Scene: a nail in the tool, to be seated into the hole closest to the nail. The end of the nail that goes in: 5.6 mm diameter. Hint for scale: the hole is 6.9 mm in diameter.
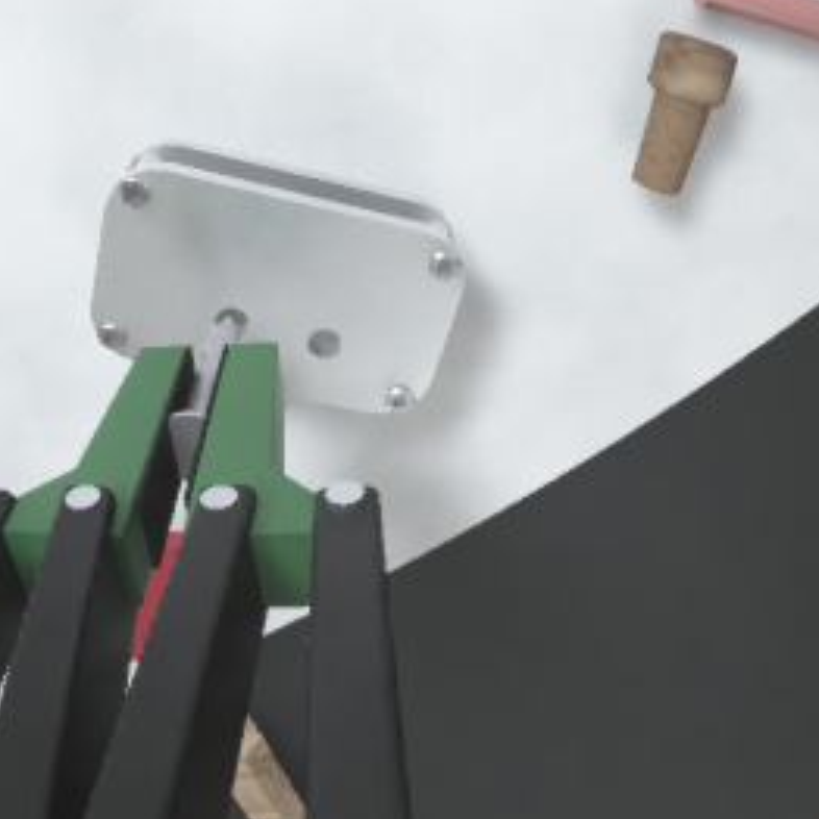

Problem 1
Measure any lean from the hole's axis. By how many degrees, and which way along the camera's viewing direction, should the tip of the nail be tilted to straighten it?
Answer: 3° toward the camera
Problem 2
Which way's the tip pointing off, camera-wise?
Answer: Away from the camera.
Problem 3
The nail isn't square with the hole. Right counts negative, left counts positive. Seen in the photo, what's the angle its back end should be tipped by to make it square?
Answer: -2°
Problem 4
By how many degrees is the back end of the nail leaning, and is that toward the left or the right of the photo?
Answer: 2°, toward the left.
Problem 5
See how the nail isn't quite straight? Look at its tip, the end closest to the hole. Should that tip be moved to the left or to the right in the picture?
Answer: Left
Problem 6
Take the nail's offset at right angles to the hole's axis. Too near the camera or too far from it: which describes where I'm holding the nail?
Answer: Too near the camera.
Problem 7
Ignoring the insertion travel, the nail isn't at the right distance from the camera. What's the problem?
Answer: It's too close to the camera.
